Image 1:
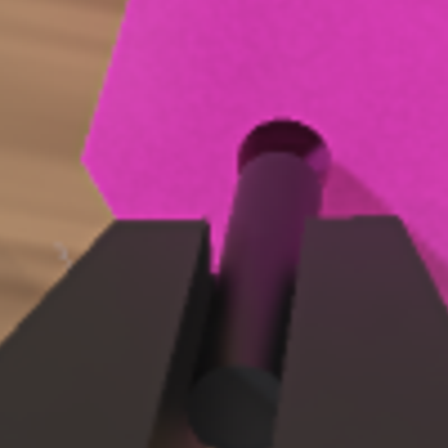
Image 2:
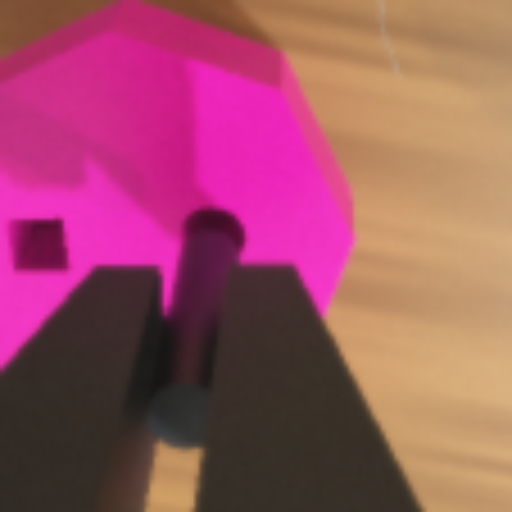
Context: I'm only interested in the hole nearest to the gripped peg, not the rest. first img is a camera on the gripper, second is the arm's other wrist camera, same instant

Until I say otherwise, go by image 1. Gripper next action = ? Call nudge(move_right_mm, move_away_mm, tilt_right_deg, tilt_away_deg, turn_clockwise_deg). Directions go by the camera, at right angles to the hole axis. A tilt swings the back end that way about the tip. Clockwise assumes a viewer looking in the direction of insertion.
nudge(0.0, 0.0, 0, 0, 0)
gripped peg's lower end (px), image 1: x=279, y=192
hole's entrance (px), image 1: x=284, y=163
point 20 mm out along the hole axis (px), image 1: x=263, y=290
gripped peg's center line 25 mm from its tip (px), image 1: x=248, y=370
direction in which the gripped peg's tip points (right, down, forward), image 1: [0.01, -0.46, 0.89]
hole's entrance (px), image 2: x=212, y=238
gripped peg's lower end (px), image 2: x=209, y=258
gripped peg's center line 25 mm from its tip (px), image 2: x=189, y=386
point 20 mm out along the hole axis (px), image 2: x=197, y=329
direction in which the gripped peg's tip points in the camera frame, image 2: [0.01, -0.46, 0.89]
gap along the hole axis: 0.5 cm
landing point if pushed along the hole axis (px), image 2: x=212, y=238
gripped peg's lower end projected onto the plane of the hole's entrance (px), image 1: x=284, y=163
